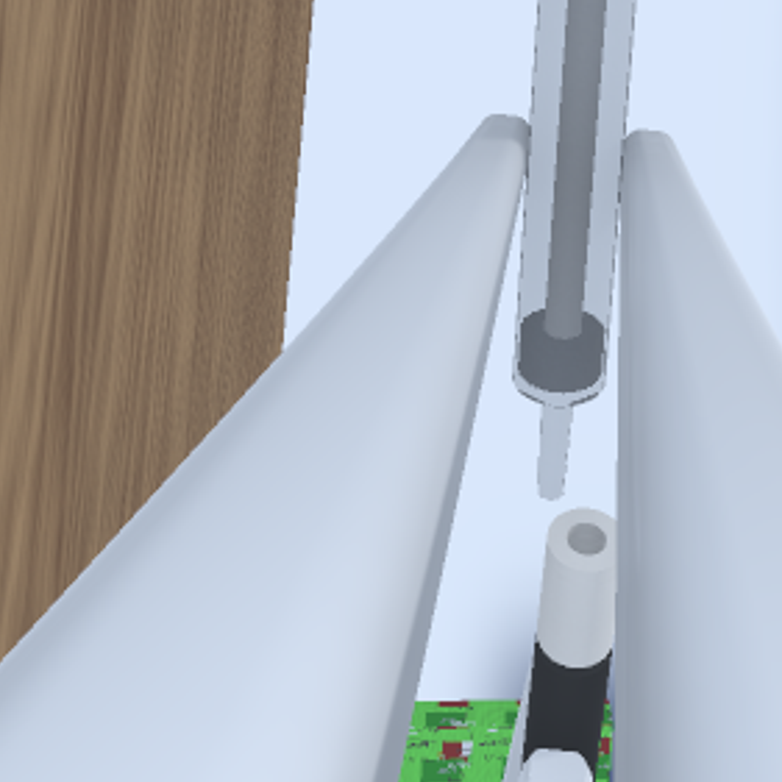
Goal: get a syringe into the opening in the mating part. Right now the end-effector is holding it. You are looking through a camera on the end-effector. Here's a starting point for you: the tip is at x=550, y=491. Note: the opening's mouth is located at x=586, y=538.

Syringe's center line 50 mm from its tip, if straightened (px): x=586, y=172
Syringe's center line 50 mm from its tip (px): x=575, y=161
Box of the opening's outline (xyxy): [566, 522, 606, 555]
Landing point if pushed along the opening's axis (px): x=548, y=507

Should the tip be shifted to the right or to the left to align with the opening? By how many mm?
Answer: Right, 5.9 mm

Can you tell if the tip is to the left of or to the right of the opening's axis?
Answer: Left

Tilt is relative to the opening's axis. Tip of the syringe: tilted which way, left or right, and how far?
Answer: 2° to the right

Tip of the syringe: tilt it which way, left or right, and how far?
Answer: 2° to the left

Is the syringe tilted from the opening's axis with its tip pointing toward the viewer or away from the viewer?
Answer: Toward

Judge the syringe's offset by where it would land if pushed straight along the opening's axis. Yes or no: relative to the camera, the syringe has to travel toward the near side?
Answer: Yes

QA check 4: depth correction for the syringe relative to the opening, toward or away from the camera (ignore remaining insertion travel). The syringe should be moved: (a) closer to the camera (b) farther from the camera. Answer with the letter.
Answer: a
